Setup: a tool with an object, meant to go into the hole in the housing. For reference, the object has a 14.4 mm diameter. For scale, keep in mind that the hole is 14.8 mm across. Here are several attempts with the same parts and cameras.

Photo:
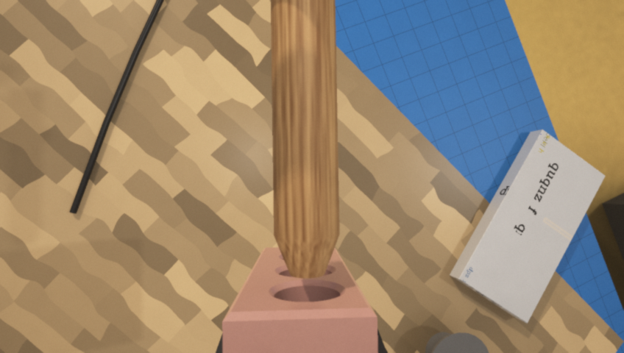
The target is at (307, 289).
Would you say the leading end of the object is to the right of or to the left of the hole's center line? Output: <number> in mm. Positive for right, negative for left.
0.1

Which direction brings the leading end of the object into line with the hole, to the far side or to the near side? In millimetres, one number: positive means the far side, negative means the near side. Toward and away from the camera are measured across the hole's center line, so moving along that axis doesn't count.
2.0

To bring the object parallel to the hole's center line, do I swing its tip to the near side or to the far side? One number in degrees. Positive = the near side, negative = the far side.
0
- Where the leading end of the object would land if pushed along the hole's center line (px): (307, 292)
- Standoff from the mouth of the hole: 4.0 mm

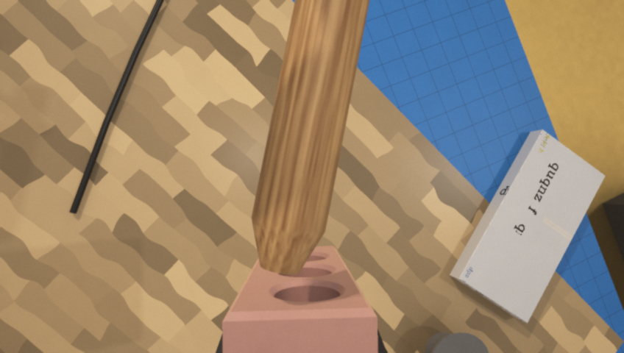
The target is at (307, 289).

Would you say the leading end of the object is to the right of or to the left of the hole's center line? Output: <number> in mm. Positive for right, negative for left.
-5.6

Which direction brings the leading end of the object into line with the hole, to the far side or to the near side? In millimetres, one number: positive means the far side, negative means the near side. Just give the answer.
11.6

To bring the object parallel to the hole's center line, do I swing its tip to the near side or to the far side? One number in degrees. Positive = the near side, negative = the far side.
0
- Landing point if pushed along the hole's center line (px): (280, 308)
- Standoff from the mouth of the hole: 7.4 mm

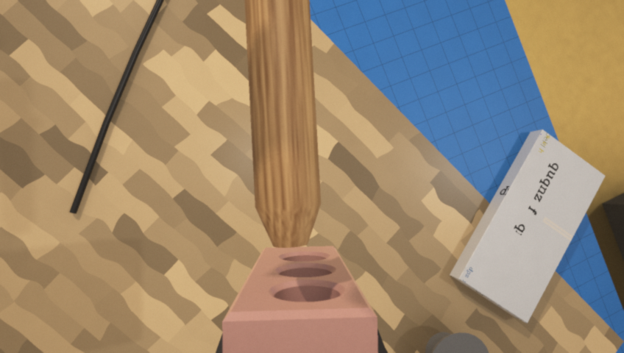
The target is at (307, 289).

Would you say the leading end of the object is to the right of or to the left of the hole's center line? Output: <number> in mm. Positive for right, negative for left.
-3.5

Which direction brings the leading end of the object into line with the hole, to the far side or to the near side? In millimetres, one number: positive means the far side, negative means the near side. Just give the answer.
2.1

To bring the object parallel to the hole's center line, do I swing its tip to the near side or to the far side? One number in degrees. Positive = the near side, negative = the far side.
0
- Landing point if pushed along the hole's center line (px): (291, 292)
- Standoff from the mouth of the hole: 10.4 mm

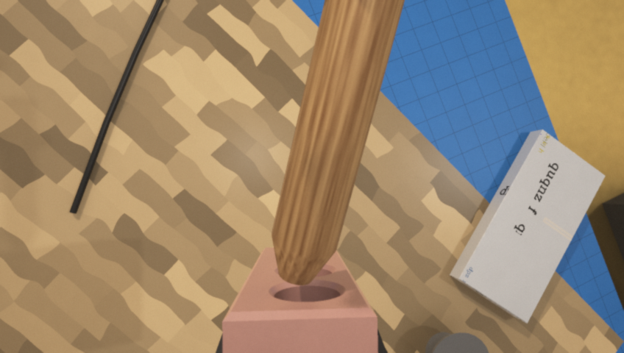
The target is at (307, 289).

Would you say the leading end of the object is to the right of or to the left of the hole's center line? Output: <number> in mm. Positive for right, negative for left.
-2.6

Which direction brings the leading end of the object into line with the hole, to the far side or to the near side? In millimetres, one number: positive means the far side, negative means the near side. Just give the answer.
1.0

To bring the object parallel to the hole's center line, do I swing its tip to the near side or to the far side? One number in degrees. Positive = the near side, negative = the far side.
15
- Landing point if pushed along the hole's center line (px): (295, 291)
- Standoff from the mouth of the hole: 3.4 mm

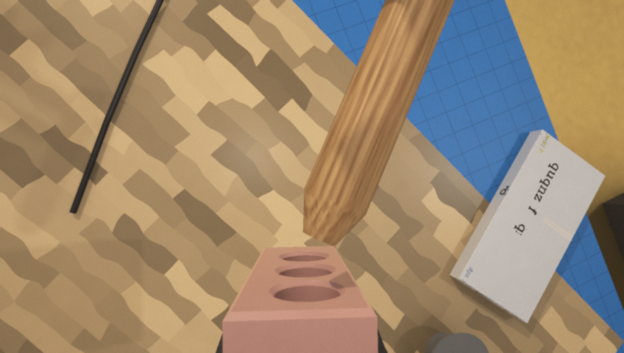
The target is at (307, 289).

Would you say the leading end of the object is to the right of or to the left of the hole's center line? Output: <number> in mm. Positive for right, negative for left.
2.8

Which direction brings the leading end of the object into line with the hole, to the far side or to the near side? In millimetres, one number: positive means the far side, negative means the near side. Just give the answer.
3.5

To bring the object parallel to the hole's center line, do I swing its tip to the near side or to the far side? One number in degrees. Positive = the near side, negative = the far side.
-3
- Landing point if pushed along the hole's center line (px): (320, 294)
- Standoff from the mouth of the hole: 11.8 mm

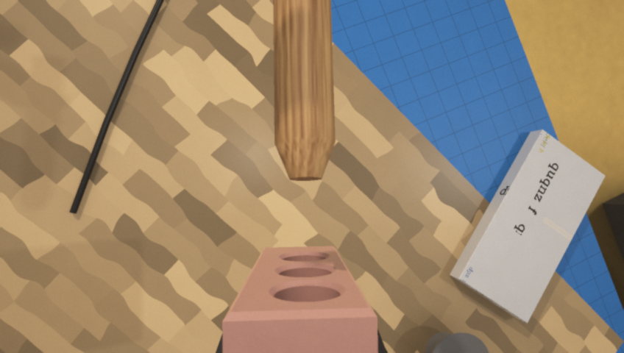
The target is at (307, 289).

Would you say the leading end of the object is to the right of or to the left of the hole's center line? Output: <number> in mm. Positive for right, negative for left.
0.1

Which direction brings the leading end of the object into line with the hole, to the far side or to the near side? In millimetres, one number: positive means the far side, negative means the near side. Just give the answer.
-2.7

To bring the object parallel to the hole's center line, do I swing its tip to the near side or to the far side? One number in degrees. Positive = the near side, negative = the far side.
-6
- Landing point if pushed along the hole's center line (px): (307, 286)
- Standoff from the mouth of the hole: 24.7 mm

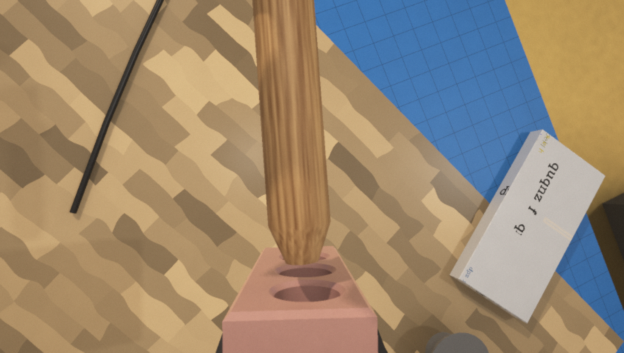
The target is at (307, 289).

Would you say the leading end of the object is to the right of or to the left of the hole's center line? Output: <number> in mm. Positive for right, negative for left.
-1.0

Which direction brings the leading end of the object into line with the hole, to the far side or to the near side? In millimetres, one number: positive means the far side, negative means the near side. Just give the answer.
-1.7

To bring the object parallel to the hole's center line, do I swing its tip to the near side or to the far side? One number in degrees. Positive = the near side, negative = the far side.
0
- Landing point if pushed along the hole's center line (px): (302, 287)
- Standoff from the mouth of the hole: 5.9 mm

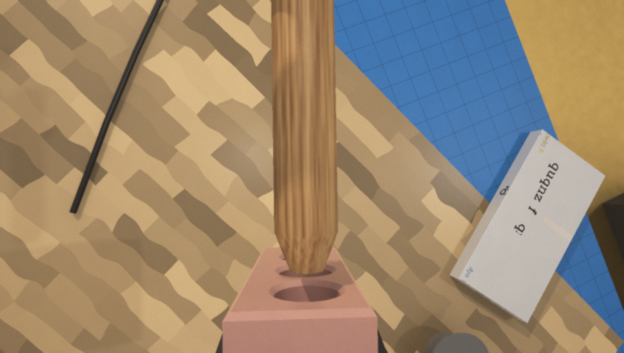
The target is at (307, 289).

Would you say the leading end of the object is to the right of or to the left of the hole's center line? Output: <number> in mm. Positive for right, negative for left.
0.0

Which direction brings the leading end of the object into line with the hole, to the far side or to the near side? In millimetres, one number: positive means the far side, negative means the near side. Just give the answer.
0.0

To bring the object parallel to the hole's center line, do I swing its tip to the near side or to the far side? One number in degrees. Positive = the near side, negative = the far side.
0
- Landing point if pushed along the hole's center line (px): (307, 289)
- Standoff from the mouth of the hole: 4.4 mm
